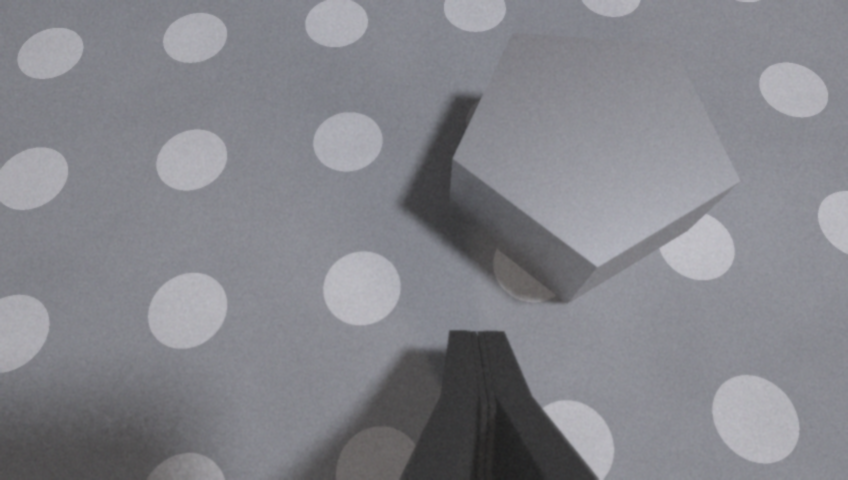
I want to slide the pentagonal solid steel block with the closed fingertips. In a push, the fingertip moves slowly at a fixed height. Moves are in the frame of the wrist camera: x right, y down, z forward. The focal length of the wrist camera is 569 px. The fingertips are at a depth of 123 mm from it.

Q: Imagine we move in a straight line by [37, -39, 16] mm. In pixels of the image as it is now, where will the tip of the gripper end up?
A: [619, 204]

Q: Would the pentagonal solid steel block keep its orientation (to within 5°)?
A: No.
